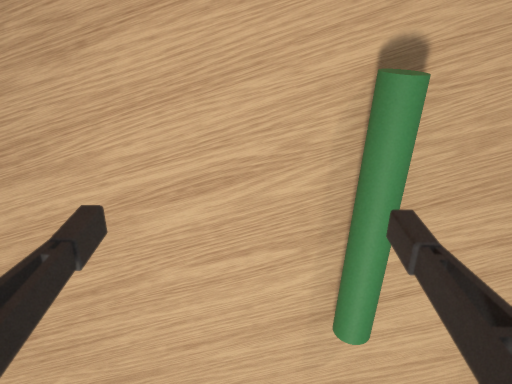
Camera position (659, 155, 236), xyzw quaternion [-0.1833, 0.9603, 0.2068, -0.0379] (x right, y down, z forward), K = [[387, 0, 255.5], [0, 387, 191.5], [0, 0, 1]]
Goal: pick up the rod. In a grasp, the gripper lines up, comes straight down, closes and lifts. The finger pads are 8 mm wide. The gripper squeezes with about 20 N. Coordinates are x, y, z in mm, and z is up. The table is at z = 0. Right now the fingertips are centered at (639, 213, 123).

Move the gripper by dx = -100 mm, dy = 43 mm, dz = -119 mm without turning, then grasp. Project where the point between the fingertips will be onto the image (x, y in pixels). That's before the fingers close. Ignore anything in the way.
(363, 236)

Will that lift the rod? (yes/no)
yes
